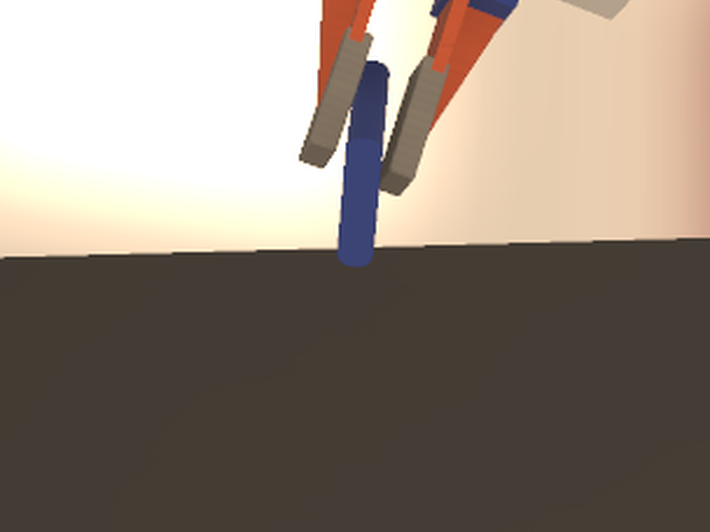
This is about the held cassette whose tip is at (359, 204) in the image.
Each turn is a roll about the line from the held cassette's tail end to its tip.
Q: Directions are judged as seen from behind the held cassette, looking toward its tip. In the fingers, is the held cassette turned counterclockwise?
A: no
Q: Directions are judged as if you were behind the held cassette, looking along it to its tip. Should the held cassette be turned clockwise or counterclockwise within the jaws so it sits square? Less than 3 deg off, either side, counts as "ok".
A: counterclockwise
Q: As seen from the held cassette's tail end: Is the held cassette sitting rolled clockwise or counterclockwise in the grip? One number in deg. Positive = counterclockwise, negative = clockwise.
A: -16
